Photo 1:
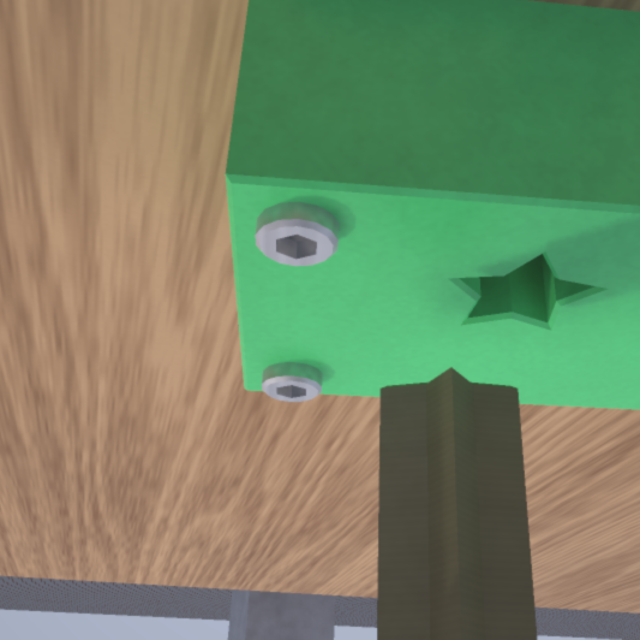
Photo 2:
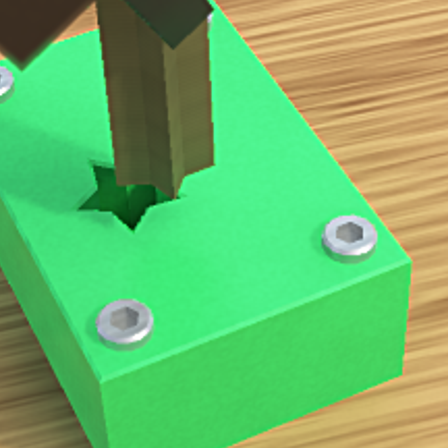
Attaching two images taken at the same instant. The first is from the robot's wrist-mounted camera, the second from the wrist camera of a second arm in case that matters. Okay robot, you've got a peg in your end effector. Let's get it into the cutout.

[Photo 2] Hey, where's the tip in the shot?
(162, 166)
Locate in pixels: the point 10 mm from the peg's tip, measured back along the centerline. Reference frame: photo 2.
(157, 103)
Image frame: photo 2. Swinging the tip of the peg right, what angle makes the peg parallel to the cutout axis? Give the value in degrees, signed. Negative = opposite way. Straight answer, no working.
0
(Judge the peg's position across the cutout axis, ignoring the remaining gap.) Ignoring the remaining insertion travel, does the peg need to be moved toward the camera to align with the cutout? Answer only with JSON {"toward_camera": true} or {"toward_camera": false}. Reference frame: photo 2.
{"toward_camera": false}
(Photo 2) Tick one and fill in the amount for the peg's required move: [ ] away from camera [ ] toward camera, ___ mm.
Away from camera, 5.5 mm
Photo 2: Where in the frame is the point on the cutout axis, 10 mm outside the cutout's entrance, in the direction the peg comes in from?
(120, 131)
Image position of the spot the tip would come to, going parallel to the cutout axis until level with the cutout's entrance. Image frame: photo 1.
(445, 305)
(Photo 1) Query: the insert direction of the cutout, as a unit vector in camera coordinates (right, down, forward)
[0.00, -0.86, 0.51]
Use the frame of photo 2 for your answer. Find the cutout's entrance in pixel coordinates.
(127, 189)
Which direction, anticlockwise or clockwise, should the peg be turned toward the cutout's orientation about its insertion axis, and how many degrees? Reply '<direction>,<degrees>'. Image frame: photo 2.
clockwise,7
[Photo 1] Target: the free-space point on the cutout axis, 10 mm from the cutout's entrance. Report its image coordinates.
(530, 398)
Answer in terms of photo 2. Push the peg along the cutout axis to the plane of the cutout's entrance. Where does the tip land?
(167, 218)
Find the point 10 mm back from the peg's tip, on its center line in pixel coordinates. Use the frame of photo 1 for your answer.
(451, 507)
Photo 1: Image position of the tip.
(447, 393)
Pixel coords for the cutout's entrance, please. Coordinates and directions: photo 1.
(522, 296)
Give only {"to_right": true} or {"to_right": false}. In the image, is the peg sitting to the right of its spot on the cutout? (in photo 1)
{"to_right": false}
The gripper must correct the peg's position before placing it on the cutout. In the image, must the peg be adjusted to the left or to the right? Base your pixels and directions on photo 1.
To the right
